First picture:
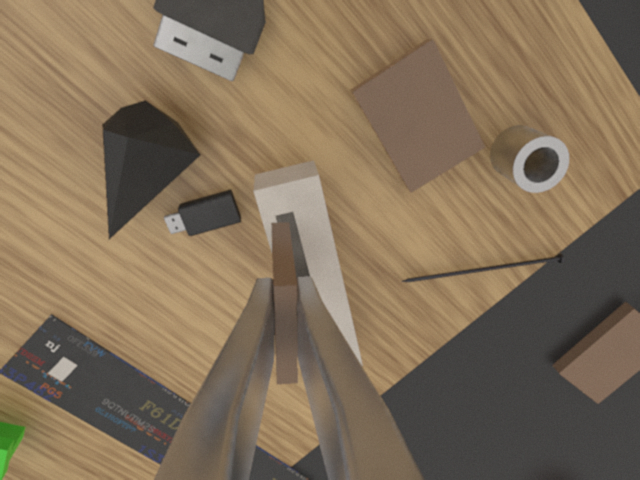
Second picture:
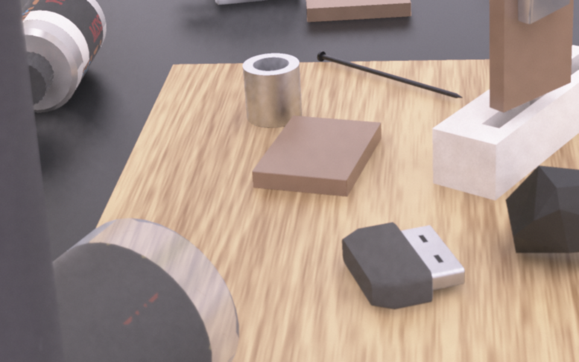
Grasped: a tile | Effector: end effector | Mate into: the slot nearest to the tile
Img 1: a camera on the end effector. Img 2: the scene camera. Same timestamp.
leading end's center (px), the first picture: (280, 264)
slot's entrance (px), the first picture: (295, 253)
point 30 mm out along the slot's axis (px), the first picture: (299, 292)
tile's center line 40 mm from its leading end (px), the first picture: (285, 323)
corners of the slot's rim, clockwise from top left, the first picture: (275, 215), (293, 211), (313, 289), (296, 293)
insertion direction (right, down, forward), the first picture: [-0.10, -0.41, 0.91]
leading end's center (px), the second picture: (530, 95)
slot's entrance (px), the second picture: (515, 107)
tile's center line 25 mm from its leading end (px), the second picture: (532, 25)
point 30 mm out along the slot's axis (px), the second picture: (517, 25)
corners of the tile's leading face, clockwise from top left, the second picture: (489, 107), (556, 78), (571, 83), (503, 113)
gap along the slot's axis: 6.0 mm
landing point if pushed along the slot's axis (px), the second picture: (530, 111)
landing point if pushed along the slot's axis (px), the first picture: (280, 257)
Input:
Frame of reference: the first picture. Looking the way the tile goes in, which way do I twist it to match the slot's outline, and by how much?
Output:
Counterclockwise, 13.3°
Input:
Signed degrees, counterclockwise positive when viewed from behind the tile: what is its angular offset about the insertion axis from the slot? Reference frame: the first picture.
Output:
-13.3
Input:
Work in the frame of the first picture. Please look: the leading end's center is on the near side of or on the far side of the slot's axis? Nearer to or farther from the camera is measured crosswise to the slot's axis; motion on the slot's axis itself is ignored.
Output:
far side
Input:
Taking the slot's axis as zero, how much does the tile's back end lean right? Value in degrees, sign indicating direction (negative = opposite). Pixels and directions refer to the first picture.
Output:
0.5
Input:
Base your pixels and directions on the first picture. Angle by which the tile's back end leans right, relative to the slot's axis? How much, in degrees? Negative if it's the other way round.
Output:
0.5
